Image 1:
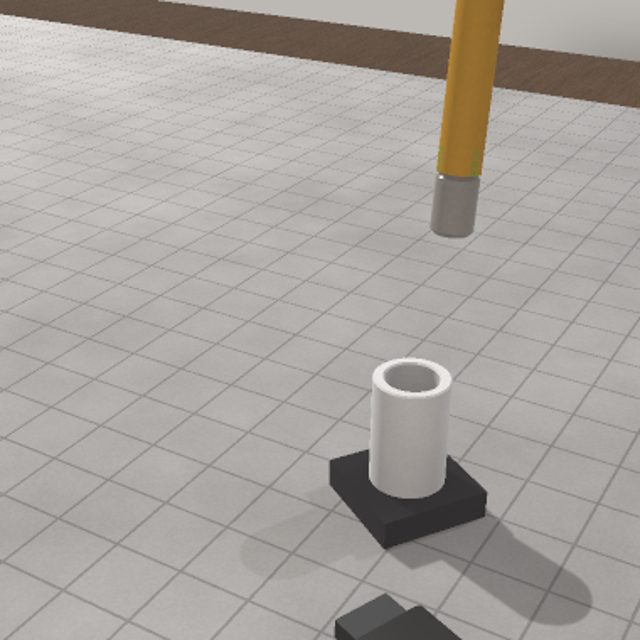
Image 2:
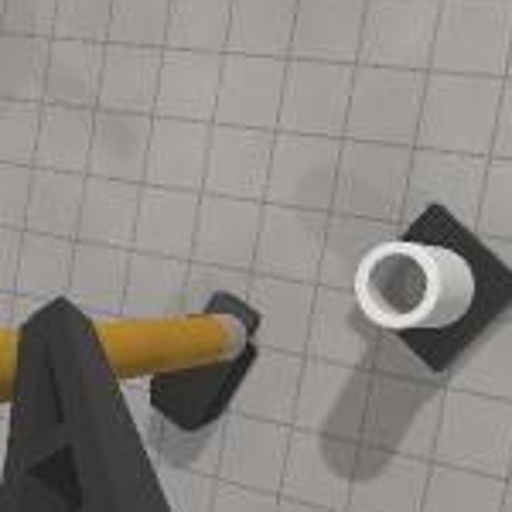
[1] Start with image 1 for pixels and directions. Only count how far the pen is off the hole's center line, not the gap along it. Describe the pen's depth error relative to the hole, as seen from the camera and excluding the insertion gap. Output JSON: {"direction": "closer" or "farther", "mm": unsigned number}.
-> {"direction": "closer", "mm": 20.4}
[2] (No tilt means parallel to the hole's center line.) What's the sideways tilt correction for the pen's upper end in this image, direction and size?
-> Left, 3°
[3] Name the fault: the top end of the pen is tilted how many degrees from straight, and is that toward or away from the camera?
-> 9 degrees away from the camera
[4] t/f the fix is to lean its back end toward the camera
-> true
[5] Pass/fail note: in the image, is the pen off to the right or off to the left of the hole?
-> Off to the right
